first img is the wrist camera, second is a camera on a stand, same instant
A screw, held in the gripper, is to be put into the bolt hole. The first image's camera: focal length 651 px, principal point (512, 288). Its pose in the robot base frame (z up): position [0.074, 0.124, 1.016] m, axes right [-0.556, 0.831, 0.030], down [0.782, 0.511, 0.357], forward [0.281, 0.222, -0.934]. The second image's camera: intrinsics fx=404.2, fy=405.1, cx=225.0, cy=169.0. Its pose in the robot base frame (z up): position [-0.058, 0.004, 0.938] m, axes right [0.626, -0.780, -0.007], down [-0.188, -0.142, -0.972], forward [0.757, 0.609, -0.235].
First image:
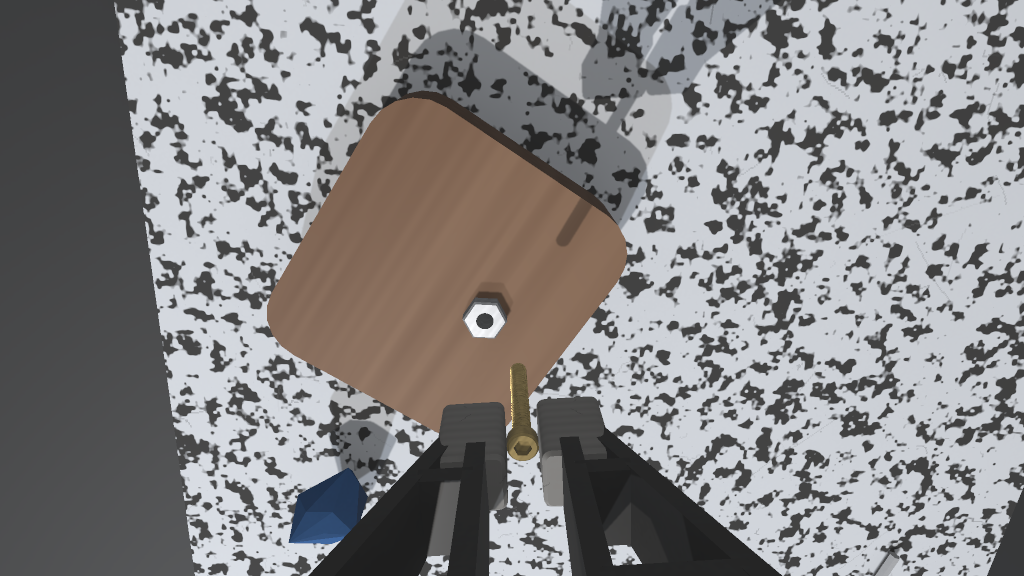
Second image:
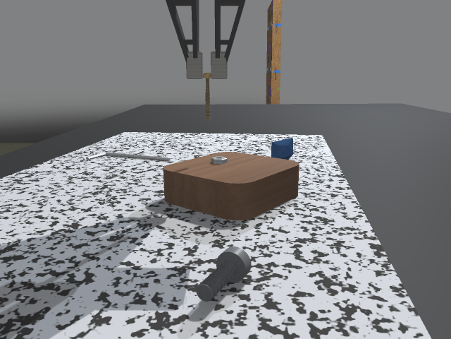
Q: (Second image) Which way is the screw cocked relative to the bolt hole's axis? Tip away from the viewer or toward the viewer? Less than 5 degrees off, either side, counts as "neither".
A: neither

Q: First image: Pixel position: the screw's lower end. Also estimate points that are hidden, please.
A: (518, 369)

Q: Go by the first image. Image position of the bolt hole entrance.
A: (484, 321)

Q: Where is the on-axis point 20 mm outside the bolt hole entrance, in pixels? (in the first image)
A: (483, 364)

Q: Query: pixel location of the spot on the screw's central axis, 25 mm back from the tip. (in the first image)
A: (522, 444)

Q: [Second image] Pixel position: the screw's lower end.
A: (207, 119)

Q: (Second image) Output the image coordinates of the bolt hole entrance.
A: (219, 157)

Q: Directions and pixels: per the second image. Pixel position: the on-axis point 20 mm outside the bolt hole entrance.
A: (218, 124)

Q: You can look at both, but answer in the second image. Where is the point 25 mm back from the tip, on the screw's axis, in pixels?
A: (207, 74)

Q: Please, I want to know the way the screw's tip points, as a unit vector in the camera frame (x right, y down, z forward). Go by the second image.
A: [0.00, 0.96, 0.28]

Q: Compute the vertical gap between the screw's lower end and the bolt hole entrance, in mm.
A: 22.8 mm

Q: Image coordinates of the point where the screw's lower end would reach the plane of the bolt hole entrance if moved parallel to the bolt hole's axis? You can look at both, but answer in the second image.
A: (208, 157)

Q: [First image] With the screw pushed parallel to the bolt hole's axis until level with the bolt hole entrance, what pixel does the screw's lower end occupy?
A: (514, 319)

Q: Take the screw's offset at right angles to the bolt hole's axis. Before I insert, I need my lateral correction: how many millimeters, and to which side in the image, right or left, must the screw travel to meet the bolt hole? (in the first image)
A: 6.2 mm, left

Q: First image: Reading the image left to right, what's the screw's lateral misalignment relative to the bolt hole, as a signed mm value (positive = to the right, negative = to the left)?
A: +6.2 mm
